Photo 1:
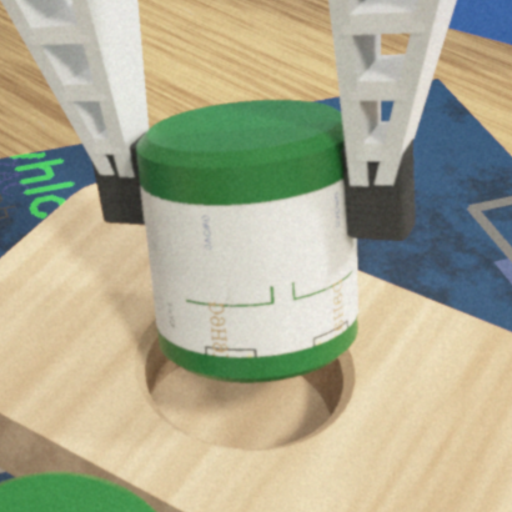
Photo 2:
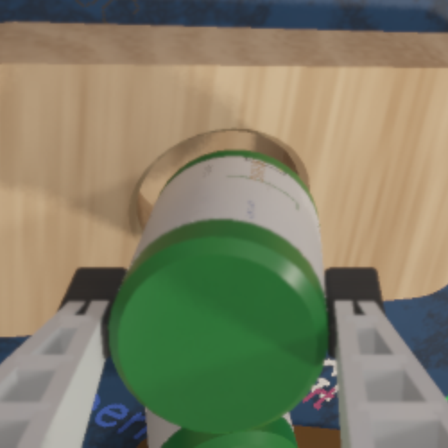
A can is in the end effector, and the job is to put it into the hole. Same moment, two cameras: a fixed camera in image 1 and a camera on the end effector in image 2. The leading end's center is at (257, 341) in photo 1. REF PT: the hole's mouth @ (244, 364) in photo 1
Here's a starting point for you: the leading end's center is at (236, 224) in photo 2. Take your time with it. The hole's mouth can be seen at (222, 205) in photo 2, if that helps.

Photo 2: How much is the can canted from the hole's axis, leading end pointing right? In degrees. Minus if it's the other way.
12
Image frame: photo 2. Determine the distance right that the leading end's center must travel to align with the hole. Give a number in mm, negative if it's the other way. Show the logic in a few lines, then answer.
Leading end at (236, 224), hole at (222, 205)
Gap along the axis ≈ 7.1 mm
Pushed straight in, it lands at (230, 203)
Its miss has a component of 9.0 px right
Scale that way ≈ 4.34 px/mm
Offset = 9.0 / 4.34 = 2.1 mm
Answer: -2.1
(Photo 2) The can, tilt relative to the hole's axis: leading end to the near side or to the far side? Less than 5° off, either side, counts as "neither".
far side
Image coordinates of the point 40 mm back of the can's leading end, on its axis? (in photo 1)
(243, 133)
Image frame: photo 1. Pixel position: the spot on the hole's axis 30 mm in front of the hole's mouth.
(257, 246)
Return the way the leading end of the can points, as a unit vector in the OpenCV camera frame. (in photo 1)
[0.12, 0.89, 0.44]
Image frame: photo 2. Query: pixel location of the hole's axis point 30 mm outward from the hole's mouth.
(247, 307)
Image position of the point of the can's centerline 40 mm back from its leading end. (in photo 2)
(218, 339)
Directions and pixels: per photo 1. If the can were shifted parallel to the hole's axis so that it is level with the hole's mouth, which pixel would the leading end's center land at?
(254, 367)
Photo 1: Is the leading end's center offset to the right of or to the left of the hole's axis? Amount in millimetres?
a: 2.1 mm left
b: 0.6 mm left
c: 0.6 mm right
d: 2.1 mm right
d
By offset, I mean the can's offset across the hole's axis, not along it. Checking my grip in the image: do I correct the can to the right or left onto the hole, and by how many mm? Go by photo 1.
Left, 2.1 mm
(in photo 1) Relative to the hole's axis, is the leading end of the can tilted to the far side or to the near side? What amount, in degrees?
near side, 19°
